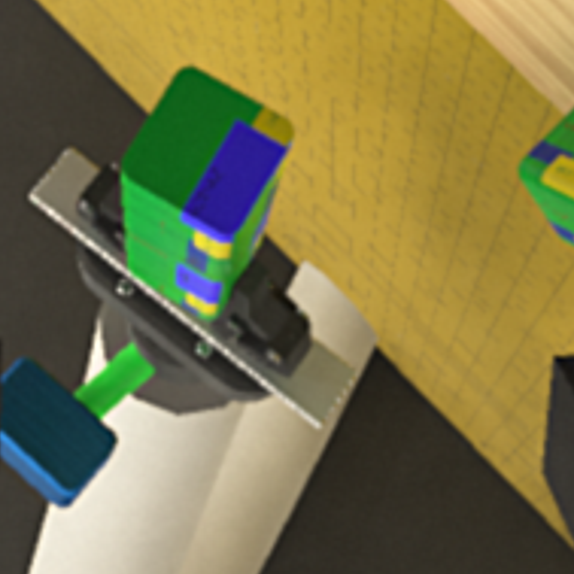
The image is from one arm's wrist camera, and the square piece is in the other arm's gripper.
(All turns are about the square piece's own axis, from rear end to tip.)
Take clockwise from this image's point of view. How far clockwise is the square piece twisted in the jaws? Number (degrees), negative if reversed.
-7

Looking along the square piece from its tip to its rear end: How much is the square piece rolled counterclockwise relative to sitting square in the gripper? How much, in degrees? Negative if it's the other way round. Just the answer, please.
7

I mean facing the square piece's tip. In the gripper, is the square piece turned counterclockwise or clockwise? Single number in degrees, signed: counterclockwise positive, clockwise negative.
7

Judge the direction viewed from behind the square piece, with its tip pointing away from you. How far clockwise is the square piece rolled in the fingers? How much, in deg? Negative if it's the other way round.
7
